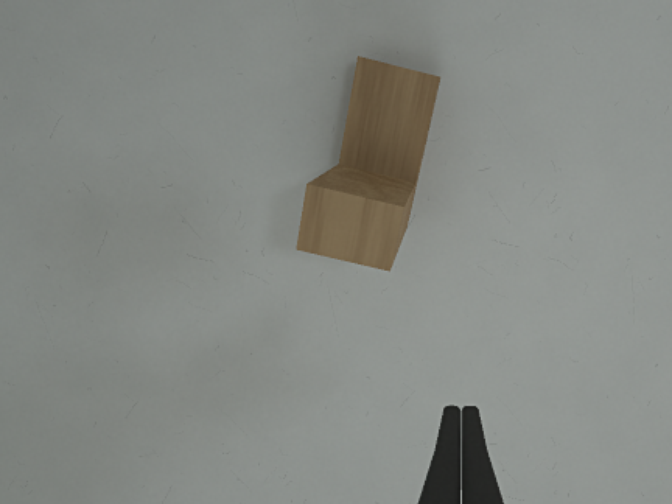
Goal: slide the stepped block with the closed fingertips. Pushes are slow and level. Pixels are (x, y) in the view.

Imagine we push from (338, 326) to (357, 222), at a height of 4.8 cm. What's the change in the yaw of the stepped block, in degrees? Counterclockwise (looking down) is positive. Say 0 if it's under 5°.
0

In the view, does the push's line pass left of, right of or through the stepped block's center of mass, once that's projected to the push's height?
Through it

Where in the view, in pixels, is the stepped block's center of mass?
(373, 180)
